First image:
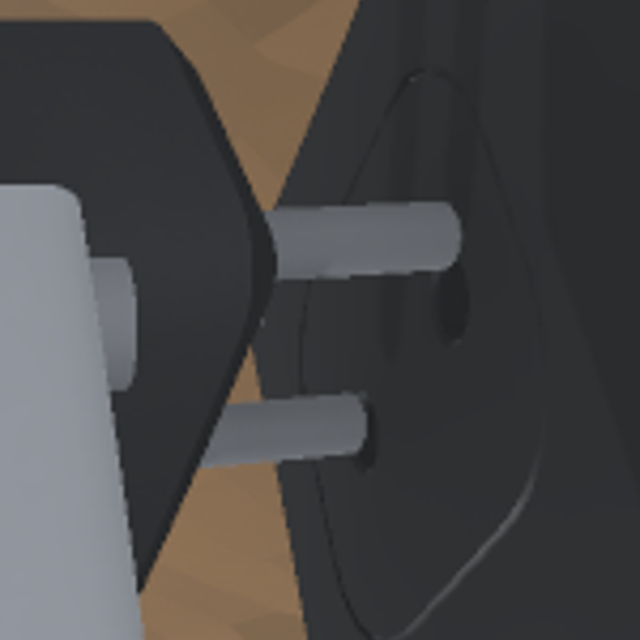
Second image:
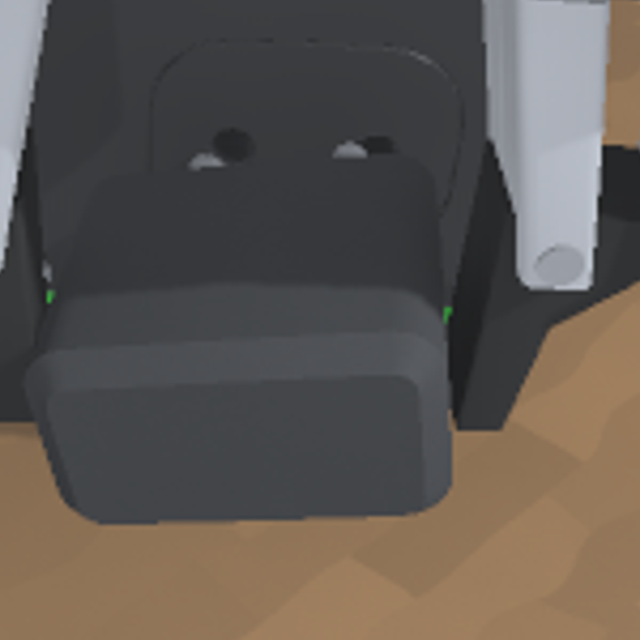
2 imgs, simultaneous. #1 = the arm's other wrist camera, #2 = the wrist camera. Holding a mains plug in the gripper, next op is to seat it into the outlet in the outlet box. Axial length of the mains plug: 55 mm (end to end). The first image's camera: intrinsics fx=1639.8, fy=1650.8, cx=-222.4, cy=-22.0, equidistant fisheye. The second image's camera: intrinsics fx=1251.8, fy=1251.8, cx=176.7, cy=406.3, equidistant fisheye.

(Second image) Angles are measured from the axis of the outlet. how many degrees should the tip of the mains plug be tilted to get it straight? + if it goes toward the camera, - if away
+4°
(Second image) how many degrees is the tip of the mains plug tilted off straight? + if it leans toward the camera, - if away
-4°
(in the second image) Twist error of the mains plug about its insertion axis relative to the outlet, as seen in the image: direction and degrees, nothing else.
counterclockwise 11°
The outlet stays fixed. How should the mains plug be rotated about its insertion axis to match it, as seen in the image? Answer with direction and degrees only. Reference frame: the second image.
clockwise 11 degrees
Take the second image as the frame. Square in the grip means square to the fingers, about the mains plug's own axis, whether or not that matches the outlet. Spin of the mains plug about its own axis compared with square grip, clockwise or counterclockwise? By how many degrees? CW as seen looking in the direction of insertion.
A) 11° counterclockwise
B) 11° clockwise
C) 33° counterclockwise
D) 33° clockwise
A
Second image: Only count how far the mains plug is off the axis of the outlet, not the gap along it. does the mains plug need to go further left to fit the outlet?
no
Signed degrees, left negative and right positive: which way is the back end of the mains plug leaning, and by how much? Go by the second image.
-5°
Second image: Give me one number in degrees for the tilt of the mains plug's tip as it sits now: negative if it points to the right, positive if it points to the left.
-5°
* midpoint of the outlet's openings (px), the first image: (403,371)
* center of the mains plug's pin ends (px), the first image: (401,334)
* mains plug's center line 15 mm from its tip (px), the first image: (203,349)
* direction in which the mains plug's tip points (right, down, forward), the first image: [0.99, 0.01, 0.14]
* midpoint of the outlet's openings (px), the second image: (304,151)
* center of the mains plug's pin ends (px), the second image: (277,161)
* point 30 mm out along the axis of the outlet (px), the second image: (314,300)
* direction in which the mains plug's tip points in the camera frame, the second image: [0.13, -0.66, 0.74]
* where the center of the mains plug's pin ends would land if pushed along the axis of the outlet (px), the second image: (277,156)
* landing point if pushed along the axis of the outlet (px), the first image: (415,333)
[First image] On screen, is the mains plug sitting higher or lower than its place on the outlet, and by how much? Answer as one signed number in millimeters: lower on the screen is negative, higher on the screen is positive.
+2.6 mm
